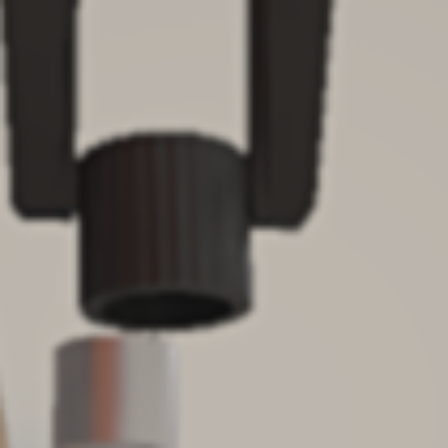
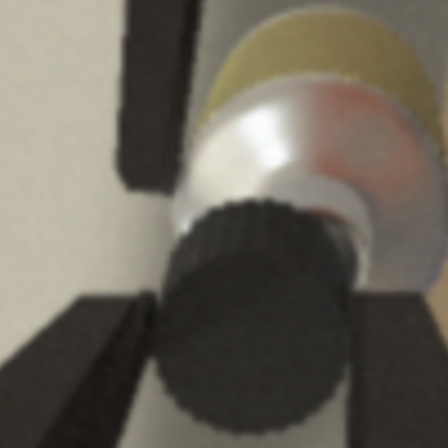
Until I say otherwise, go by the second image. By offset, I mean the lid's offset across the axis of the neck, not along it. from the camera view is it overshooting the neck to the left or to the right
to the left
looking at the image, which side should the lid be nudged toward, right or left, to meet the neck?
right
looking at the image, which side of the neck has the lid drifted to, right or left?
left
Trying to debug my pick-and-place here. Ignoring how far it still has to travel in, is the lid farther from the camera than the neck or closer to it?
Farther
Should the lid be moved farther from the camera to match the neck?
No
